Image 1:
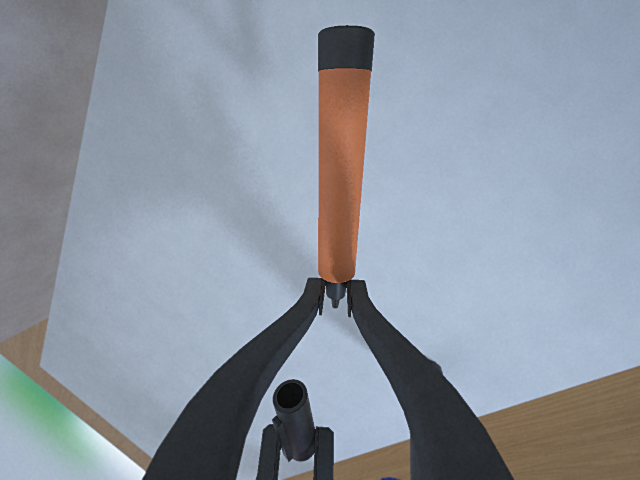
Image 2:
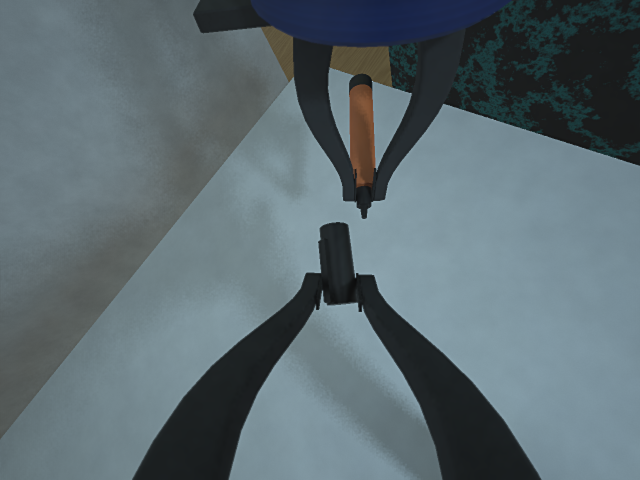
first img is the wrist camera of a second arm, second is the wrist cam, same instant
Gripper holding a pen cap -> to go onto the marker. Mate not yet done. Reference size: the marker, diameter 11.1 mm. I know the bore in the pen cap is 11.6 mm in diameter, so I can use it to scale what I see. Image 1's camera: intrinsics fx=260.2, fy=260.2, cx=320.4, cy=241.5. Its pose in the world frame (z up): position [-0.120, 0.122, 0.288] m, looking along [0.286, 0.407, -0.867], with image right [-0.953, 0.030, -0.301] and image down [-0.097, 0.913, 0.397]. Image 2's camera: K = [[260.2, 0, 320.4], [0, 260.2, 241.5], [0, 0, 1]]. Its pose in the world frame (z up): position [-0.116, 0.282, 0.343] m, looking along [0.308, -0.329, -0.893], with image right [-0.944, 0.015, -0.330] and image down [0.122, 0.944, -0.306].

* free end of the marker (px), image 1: [335, 306]
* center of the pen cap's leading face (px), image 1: [289, 395]
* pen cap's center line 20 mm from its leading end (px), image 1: [296, 421]
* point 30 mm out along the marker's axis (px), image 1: [333, 346]
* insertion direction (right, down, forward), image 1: [0.01, -0.89, -0.46]
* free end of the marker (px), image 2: [364, 218]
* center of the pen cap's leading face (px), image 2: [333, 227]
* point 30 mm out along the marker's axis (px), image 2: [365, 261]
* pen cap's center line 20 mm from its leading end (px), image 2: [338, 264]
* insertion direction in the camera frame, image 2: [0.02, -0.96, 0.27]
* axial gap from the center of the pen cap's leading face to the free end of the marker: 19.0 mm
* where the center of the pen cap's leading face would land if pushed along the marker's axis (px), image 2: [334, 194]
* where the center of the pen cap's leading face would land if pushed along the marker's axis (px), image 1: [287, 366]
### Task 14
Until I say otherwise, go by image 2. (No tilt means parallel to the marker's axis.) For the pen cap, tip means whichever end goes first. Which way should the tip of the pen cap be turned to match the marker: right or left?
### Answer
Right
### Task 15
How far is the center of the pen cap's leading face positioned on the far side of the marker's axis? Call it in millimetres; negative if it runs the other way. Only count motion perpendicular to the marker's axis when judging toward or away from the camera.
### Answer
-37.2
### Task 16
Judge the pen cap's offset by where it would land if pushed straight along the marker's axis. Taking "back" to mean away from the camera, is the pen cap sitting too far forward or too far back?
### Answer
too far forward
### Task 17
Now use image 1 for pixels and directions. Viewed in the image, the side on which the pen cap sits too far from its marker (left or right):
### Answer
Left
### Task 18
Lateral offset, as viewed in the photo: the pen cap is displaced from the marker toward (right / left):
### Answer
Left
